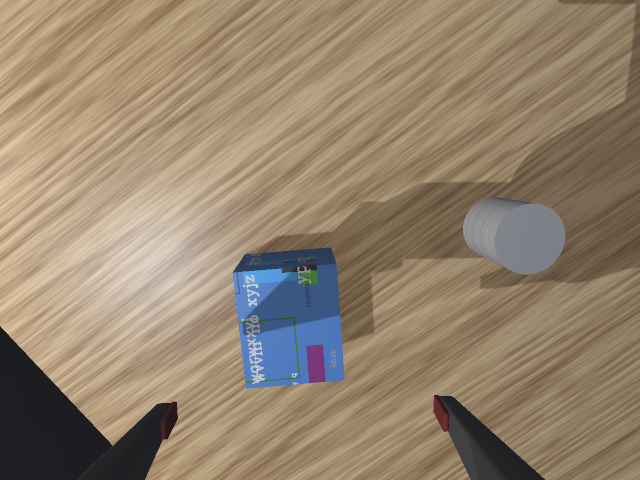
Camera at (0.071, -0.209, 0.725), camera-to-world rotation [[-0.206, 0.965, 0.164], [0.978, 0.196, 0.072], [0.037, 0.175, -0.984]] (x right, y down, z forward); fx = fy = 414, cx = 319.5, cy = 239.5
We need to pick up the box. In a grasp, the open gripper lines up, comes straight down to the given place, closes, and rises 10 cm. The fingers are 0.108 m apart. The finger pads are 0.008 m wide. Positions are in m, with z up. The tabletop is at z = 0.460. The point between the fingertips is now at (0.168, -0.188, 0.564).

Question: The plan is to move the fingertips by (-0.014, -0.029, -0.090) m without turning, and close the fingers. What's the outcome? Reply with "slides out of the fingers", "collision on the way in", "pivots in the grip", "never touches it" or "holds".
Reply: holds

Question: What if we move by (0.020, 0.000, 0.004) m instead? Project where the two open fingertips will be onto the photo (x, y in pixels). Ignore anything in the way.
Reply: (167, 458) and (424, 450)
